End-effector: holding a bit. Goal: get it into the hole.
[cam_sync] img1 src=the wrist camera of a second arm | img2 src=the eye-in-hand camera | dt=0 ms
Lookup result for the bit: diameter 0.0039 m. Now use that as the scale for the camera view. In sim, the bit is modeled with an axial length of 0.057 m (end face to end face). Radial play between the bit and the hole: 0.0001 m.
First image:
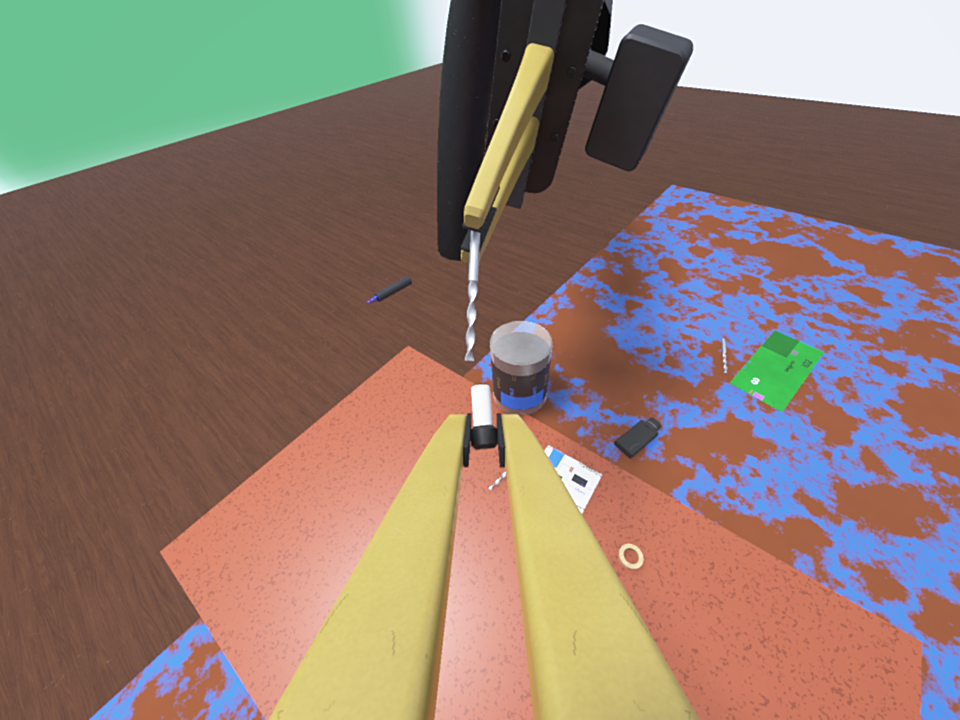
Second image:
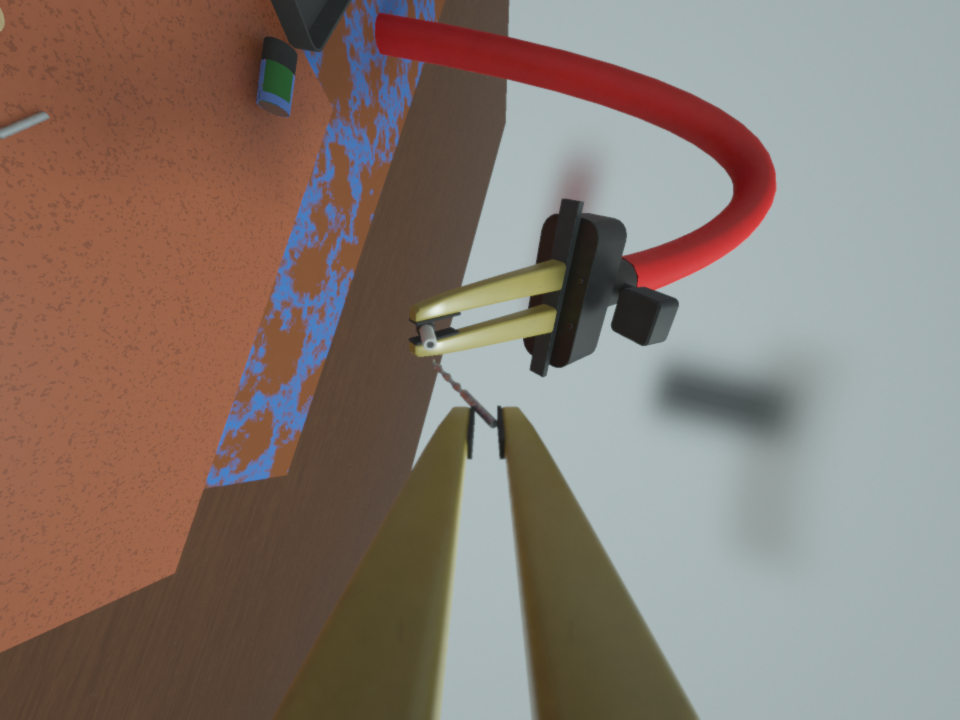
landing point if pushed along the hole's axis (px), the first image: (471, 387)
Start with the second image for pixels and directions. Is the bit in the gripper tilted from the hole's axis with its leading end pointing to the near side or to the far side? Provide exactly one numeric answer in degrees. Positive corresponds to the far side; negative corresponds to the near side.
+3
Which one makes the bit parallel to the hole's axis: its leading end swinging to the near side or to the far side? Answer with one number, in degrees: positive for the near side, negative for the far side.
+3
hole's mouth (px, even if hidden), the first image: (480, 386)
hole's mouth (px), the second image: (430, 344)
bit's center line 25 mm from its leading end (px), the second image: (456, 385)
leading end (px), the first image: (469, 360)
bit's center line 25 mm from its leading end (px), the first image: (472, 298)
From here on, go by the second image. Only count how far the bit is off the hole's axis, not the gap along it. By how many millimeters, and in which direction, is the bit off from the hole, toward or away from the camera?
4 mm away from the camera
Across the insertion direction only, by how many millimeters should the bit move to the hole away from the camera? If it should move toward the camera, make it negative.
-4 mm
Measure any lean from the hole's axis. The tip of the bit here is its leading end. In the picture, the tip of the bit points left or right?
left
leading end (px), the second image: (433, 362)
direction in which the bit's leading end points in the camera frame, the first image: [-0.05, 1.00, -0.01]
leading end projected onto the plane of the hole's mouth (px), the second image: (430, 350)
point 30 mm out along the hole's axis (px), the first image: (475, 316)
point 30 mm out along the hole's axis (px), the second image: (439, 378)
